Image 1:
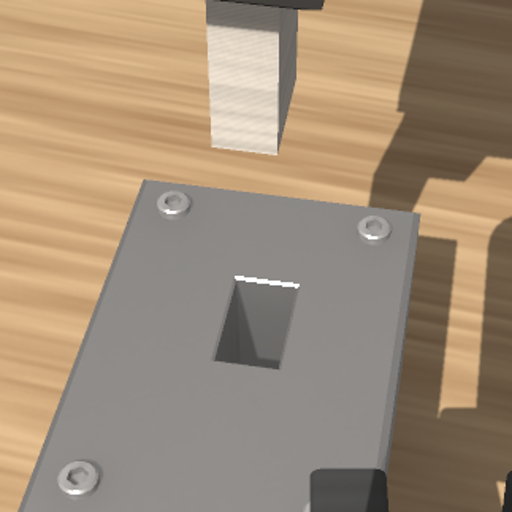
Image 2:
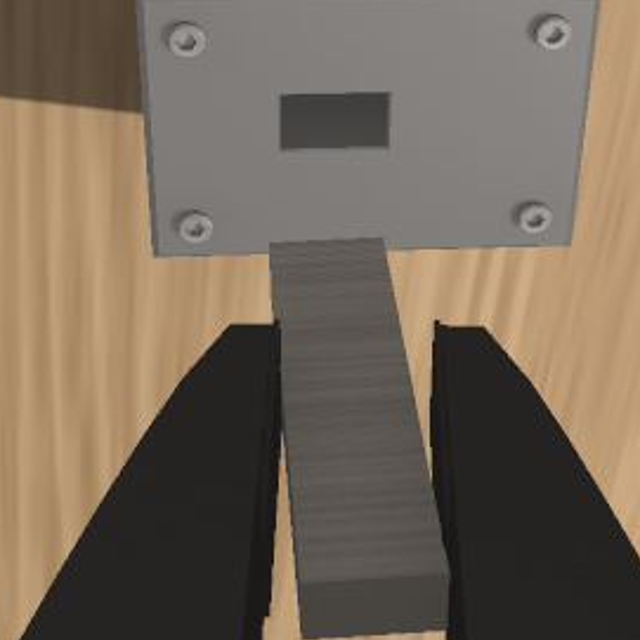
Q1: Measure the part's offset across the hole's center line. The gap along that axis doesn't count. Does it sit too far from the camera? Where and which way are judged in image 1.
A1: Yes.

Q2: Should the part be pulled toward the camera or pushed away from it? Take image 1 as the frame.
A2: pulled

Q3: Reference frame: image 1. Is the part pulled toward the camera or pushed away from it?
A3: pushed
